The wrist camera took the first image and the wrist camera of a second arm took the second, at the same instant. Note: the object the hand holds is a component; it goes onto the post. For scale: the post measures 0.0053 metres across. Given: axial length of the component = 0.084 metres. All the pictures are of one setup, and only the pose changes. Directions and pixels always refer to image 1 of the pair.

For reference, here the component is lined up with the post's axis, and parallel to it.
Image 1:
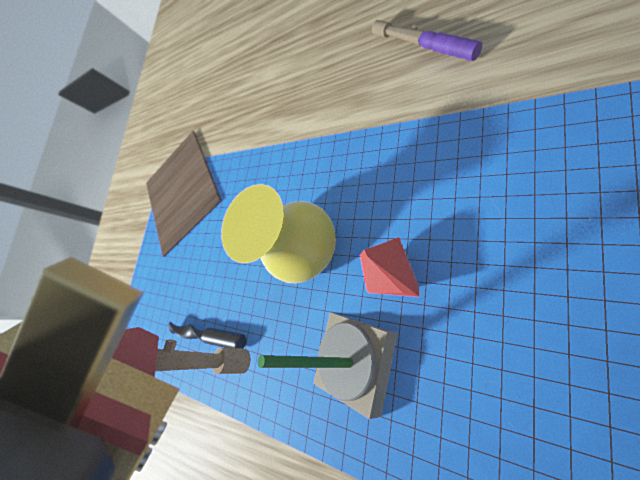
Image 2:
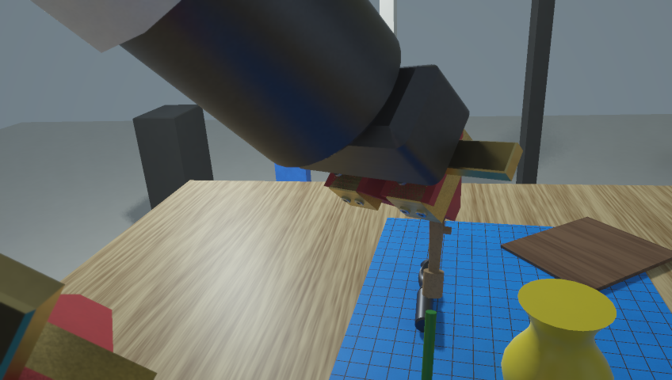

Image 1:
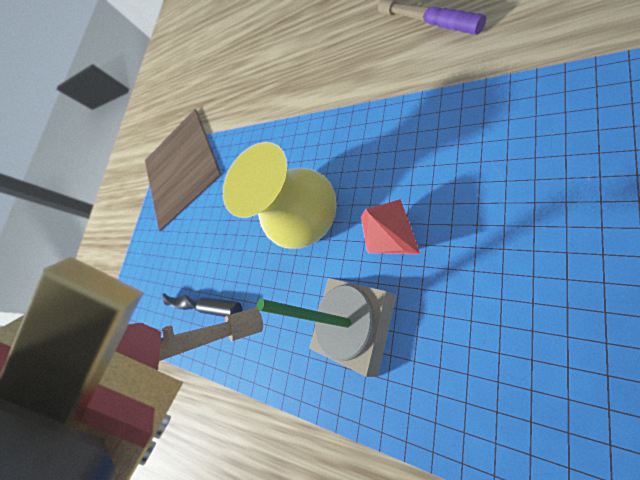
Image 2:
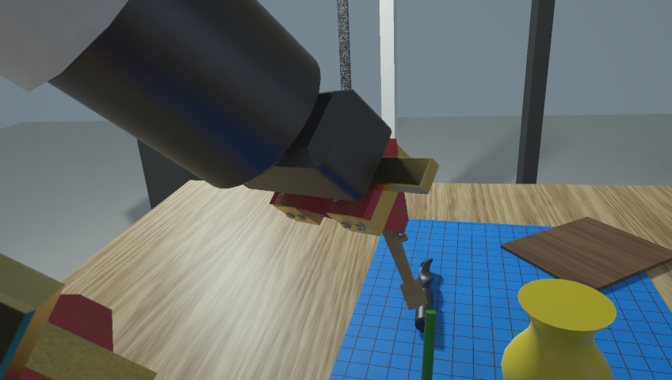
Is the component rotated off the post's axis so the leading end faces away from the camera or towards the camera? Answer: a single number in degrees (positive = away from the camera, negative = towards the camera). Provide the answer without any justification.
-18

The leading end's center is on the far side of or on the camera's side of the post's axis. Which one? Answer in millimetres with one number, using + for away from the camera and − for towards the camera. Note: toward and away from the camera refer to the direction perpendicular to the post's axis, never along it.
-8
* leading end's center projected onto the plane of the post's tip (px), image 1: (268, 321)
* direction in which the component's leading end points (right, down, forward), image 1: [0.87, -0.15, 0.48]
